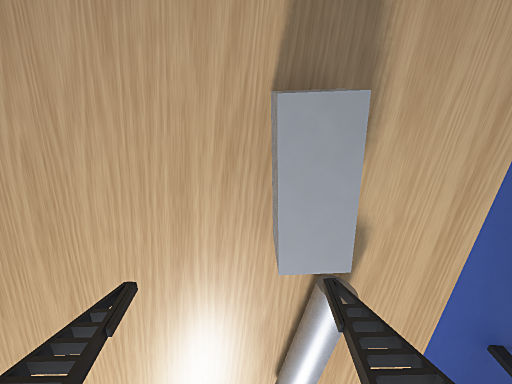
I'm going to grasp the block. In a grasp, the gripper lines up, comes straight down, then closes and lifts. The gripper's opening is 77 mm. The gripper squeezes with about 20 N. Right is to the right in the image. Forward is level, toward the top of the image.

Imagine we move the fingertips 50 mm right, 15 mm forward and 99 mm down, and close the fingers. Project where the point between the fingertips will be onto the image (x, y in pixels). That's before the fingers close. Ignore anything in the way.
(307, 175)

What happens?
It's held firmly, and lifts cleanly.
